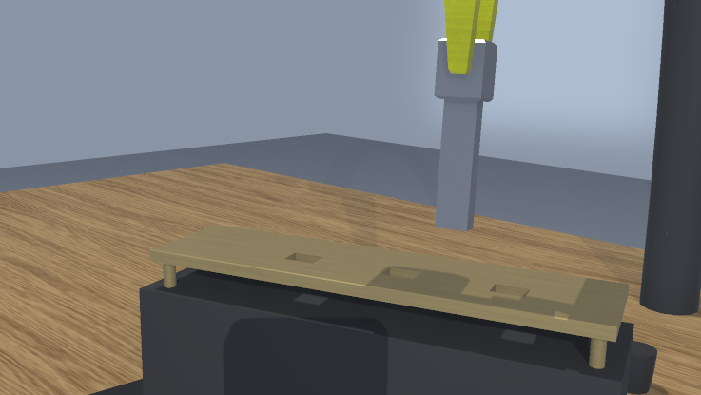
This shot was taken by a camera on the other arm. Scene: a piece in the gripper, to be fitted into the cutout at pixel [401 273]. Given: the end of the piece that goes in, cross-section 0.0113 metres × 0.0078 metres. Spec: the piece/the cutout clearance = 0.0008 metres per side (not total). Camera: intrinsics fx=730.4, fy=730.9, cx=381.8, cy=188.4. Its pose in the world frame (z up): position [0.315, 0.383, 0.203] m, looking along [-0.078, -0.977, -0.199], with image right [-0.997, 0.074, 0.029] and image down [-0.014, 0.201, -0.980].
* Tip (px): x=453, y=227
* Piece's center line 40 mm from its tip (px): x=463, y=109
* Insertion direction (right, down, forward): [-0.03, 0.98, 0.20]
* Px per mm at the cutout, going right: 2.7
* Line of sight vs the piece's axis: 80°
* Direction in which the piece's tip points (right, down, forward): [-0.06, 0.99, 0.13]
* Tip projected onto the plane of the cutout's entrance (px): x=450, y=293
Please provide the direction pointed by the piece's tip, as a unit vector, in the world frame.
[0.04, 0.06, -1.00]
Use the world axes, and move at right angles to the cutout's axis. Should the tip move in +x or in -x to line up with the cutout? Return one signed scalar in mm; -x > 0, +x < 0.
-14.9
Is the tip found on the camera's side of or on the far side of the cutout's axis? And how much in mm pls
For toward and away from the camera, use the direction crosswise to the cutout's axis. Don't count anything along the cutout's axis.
Camera's side, 20.5 mm
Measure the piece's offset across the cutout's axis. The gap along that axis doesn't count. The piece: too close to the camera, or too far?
Too close
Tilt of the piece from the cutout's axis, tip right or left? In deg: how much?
Left, 2°
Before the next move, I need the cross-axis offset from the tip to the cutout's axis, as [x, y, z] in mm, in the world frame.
[14.9, -22.9, 0.0]
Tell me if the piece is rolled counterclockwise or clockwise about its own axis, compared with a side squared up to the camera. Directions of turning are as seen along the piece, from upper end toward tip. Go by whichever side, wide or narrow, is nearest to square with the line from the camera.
Clockwise
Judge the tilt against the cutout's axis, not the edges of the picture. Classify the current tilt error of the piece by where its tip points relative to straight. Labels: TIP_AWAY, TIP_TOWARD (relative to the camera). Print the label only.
TIP_TOWARD
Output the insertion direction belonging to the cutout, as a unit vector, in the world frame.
[0.00, 0.00, -1.00]
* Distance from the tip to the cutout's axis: 27.3 mm
